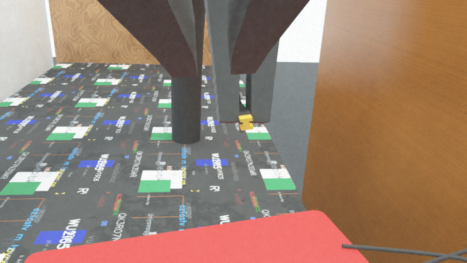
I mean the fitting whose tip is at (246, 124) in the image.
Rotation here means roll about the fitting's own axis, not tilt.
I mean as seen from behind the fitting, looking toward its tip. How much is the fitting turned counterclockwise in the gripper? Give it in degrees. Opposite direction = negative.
-9
